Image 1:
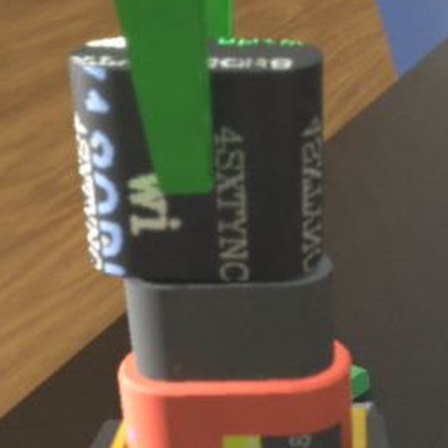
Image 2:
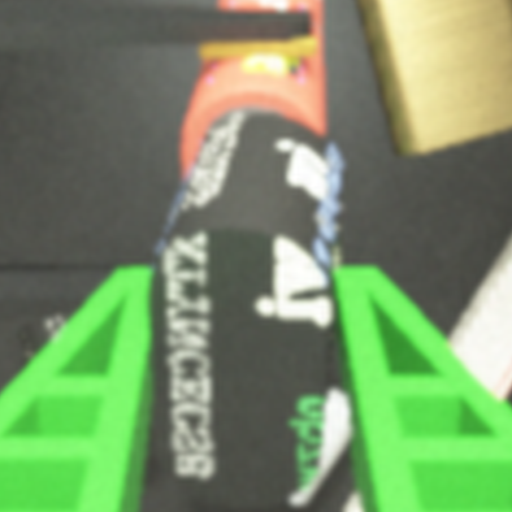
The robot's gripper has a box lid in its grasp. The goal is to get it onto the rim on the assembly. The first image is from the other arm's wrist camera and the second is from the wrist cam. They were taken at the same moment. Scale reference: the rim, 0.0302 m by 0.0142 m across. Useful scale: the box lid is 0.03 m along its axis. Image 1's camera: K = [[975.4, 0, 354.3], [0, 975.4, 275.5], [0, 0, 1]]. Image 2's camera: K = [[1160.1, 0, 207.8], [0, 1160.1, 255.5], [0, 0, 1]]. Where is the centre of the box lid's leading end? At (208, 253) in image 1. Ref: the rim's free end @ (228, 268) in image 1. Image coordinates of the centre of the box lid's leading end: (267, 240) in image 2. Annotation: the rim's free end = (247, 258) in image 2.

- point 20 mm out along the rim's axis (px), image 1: (218, 133)
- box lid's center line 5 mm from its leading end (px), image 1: (206, 222)
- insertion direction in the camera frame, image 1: [0.02, 0.93, 0.38]
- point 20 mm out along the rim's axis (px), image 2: (239, 339)
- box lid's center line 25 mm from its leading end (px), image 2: (242, 352)
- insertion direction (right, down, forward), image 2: [0.08, -0.45, 0.89]
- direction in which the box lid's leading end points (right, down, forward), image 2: [0.15, -0.48, 0.87]
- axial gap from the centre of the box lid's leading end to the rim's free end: 1.4 mm
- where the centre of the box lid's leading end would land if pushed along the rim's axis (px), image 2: (267, 235)
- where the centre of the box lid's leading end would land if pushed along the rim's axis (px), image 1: (209, 262)
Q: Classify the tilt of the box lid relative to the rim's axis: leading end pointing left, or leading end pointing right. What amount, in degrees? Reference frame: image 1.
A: left, 1°
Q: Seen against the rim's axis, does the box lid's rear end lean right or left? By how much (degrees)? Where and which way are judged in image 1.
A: right, 1°
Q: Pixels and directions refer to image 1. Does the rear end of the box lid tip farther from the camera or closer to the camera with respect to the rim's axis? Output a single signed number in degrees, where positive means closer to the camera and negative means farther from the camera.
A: 4
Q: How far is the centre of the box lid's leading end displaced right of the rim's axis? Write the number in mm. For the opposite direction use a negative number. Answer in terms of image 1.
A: -2.8
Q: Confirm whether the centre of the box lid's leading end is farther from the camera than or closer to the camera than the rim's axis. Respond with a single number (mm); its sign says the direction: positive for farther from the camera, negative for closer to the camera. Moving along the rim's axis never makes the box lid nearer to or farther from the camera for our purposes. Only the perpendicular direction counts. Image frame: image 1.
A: 2.9
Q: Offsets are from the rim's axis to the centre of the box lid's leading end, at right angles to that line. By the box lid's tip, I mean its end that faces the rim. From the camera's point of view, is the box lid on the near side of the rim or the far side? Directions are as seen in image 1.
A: The far side.
